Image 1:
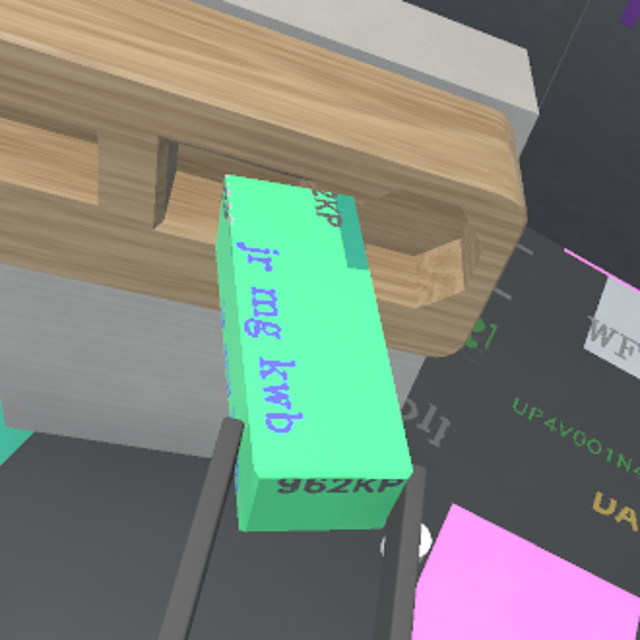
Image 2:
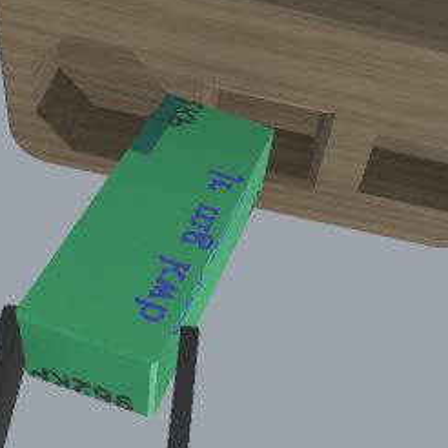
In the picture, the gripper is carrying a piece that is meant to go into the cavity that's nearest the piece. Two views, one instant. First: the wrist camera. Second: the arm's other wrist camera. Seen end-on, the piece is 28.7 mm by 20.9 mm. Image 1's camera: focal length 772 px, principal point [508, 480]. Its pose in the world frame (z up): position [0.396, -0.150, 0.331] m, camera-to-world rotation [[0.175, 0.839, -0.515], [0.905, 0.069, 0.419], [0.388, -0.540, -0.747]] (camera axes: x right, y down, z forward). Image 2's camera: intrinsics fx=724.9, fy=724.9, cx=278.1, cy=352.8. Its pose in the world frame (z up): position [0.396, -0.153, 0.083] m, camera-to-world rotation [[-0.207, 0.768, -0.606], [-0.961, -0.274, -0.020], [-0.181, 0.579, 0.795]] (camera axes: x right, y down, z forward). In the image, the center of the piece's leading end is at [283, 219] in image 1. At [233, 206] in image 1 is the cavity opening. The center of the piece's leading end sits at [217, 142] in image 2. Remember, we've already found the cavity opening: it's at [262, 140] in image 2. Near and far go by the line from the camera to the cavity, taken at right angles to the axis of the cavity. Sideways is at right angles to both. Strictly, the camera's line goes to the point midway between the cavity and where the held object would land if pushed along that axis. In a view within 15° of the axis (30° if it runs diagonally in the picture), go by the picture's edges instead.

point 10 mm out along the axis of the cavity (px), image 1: [228, 233]
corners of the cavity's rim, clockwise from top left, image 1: [167, 146], [306, 185], [289, 257], [162, 225]
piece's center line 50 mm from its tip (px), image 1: [307, 382]
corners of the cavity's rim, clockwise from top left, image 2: [211, 91], [326, 117], [307, 184], [202, 160]
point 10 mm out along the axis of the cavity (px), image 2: [257, 163]
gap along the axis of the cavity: 2 mm
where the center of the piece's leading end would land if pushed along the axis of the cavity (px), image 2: [218, 136]
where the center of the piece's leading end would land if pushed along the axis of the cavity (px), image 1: [284, 212]

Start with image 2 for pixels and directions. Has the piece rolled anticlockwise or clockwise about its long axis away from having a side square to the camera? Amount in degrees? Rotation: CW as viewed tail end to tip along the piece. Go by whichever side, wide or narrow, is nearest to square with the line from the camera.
anticlockwise, 18 deg

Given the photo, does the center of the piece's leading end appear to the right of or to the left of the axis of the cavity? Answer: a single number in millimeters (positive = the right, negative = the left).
-11

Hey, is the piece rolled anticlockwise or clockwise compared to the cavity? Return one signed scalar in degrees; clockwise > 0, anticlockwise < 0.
0

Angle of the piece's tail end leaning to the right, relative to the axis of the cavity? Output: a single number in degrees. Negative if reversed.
-10

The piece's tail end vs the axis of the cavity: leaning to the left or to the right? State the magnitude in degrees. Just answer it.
left, 10 deg
